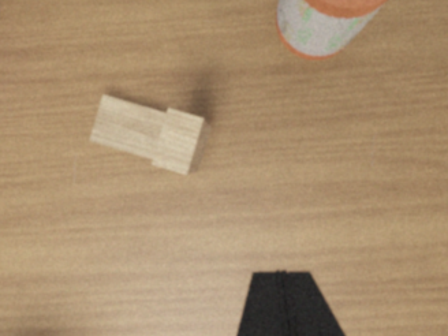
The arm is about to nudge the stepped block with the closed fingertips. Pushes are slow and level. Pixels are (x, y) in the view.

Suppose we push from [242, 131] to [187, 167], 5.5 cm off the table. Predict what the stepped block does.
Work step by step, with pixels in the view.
In the view, it goes mostly left.
The center of mass is at [169, 139]. Projected to the push's height, it's at [162, 136].
The push's line passes below the center of mass.
Pushing left, below the center of mass, turns it clockwise.
Answer: It slides, and turns clockwise by about 20° (seen from above).
